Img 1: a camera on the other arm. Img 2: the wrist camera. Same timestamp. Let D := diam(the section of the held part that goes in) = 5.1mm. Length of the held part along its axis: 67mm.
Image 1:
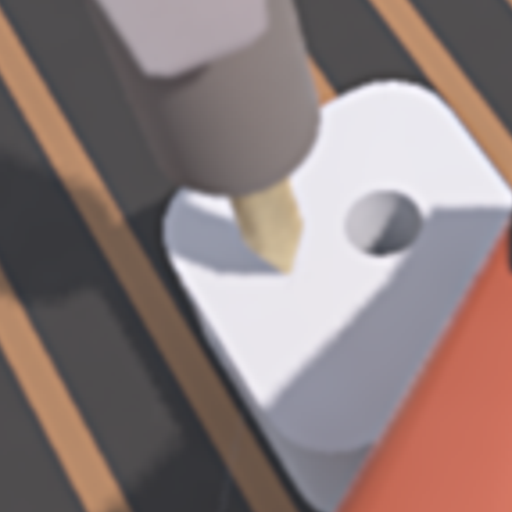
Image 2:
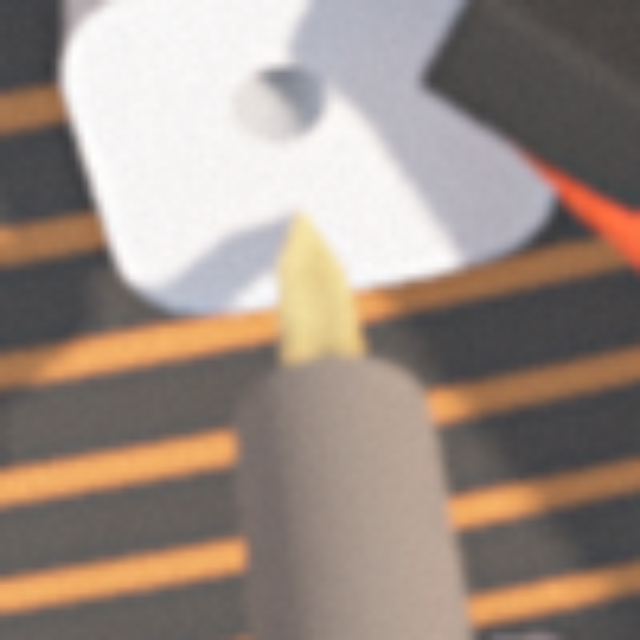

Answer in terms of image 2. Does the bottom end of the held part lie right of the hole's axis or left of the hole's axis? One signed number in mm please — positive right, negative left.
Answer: 0.7

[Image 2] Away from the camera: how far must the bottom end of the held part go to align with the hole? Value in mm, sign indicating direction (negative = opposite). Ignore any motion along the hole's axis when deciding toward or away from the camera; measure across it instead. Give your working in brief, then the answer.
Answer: Image 2: tip at x=302, y=211, hole at x=279, y=105
Image 1: tip at x=288, y=271, hole at x=383, y=222
Let g be the gap along the axis, d the offset away from image 2's camera, and s the offset to the right in image 2
s ≈ 0.7 mm
In image 2 it looks 7.5 mm out along the axis: 0.57 g + 0.82 d = 7.5
In image 1 it looks -8.7 mm across the axis (right is positive): -0.98 d + 0.21 s = -8.7
Solving: g = 0.2 mm, d = 9.0 mm
So: -9.0
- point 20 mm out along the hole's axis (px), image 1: x=352, y=93
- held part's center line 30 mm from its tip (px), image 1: x=217, y=72
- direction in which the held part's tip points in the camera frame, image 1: [0.00, 0.54, 0.84]
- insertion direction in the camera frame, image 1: [0.00, 0.54, 0.84]
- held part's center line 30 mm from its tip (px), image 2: x=342, y=503
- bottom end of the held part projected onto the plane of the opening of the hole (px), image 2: x=302, y=209
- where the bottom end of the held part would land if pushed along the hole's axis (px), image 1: x=288, y=272
